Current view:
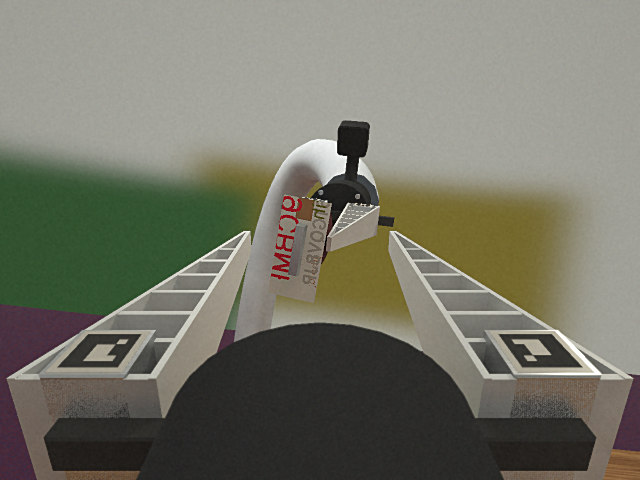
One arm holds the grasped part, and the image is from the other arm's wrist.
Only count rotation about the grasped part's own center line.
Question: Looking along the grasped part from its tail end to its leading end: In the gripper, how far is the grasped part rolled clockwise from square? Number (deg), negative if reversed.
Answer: -4
